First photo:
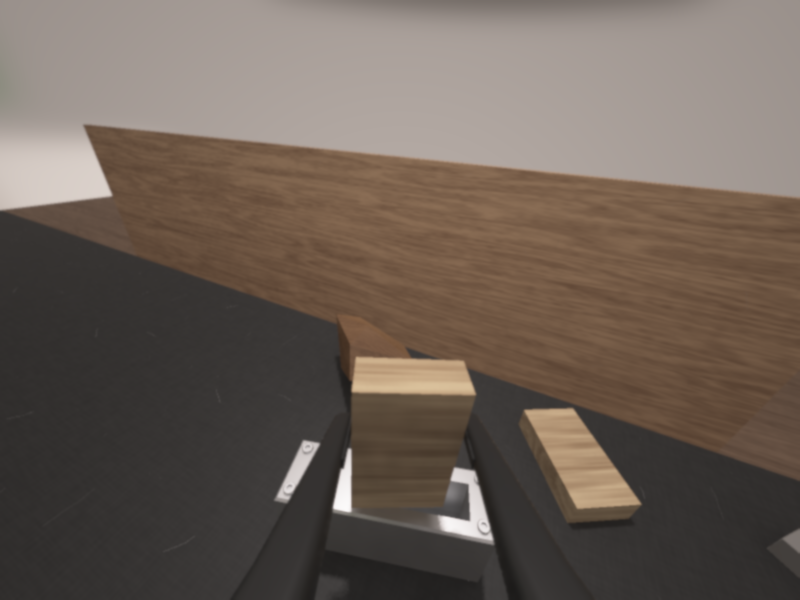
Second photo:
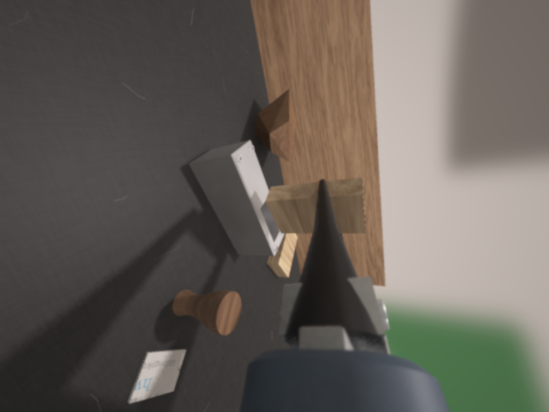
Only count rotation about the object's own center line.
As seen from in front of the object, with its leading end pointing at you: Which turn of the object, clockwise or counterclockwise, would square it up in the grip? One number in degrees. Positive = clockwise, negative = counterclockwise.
-3
